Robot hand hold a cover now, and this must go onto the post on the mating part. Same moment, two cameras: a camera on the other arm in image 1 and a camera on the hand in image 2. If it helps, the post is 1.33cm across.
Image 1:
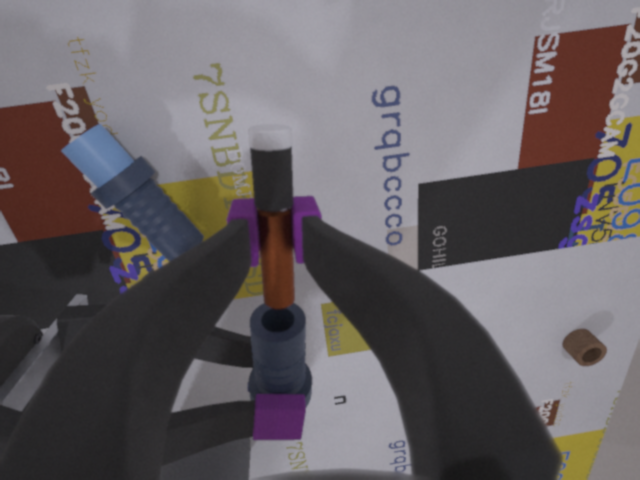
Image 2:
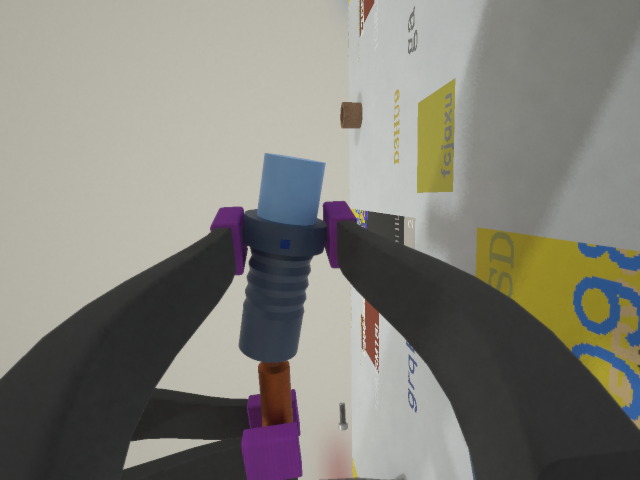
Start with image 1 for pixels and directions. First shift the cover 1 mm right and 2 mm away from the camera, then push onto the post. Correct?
No. Swing the cover's tail end 11 deg toward the camera, pivoting on its leading end. Then make that move, and push it straight on.

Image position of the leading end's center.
(277, 319)

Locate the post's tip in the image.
(279, 303)

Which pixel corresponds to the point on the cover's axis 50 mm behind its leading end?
(280, 386)

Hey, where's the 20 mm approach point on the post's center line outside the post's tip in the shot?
(281, 340)

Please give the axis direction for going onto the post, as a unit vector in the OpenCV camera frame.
[0.00, -0.90, -0.43]

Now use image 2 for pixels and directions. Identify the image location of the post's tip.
(273, 361)

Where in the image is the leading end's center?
(268, 346)

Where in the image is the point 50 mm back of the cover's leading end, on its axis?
(285, 229)

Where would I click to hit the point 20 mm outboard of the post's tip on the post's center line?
(270, 316)

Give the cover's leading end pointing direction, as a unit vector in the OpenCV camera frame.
[-0.16, 0.96, 0.22]

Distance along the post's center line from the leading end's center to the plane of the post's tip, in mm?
7 mm

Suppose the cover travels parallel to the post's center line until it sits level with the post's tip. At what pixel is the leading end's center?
(269, 362)

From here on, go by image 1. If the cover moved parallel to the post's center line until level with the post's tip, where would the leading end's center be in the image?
(277, 305)
